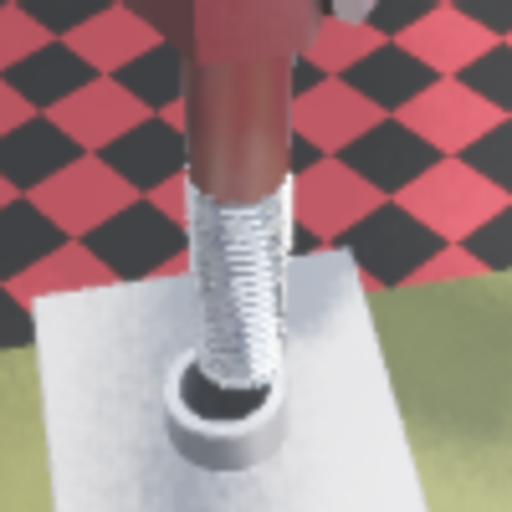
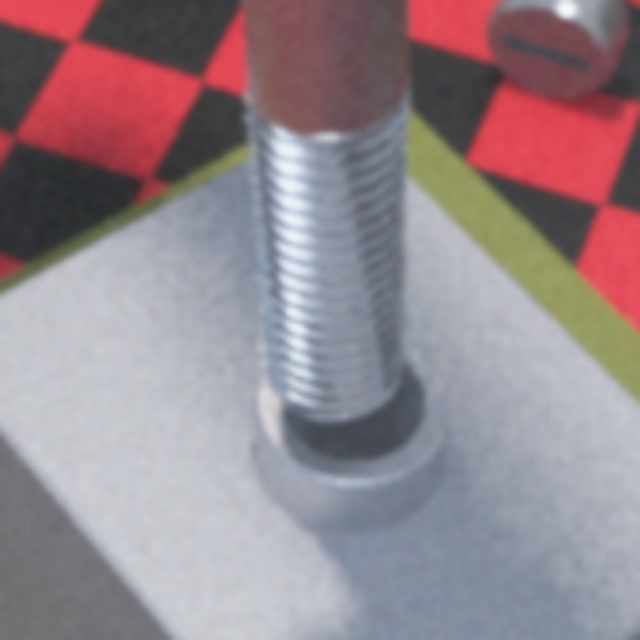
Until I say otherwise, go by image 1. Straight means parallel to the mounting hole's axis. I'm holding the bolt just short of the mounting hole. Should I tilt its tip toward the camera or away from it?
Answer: Toward the camera.

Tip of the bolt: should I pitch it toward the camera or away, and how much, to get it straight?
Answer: Toward, 2°

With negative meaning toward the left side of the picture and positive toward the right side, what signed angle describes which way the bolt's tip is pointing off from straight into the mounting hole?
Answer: -3°

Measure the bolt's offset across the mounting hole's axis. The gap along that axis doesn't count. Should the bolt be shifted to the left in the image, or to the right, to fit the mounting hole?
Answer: It should be shifted to the left.

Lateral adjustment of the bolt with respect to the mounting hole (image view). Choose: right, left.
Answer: Left
